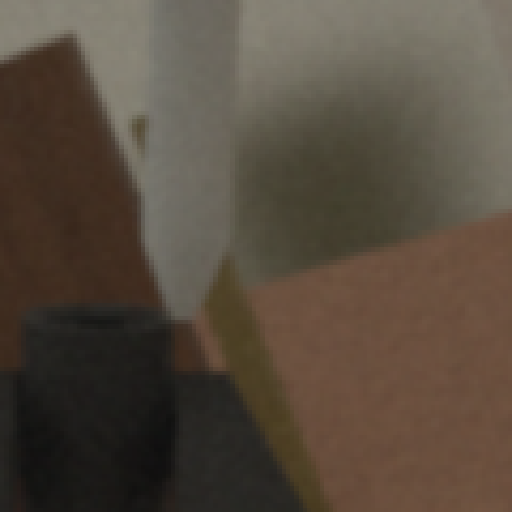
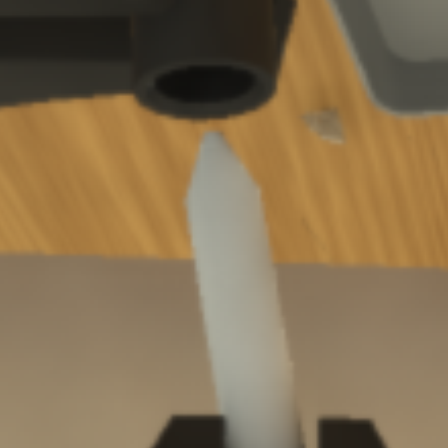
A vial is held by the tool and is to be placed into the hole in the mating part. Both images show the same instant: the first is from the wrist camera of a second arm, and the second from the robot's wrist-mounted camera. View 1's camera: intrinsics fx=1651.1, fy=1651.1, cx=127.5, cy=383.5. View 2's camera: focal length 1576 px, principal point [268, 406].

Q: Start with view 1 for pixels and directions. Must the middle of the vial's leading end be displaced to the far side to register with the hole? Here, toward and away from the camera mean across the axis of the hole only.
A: yes
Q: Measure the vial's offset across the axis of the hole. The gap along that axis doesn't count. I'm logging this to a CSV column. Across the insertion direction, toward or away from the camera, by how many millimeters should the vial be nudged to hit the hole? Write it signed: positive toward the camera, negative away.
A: -6
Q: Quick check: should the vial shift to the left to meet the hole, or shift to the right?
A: It should shift to the left.
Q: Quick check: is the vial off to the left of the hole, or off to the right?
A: It's off to the right.
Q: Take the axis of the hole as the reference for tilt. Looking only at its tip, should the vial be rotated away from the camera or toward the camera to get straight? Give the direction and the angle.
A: Away from the camera, 7°
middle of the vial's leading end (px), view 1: [183, 319]
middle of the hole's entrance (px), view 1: [98, 316]
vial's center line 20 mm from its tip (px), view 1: [190, 134]
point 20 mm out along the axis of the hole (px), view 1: [100, 137]
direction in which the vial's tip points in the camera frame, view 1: [-0.04, 0.99, 0.10]
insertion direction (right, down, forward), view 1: [-0.02, 0.97, 0.22]
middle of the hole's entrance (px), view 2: [205, 91]
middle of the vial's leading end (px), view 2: [212, 134]
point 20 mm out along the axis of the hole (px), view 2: [213, 248]
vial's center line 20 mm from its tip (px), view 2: [236, 280]
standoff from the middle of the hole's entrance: 1 mm
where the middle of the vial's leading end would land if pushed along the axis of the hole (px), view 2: [211, 128]
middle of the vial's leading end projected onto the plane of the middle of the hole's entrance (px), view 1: [182, 327]
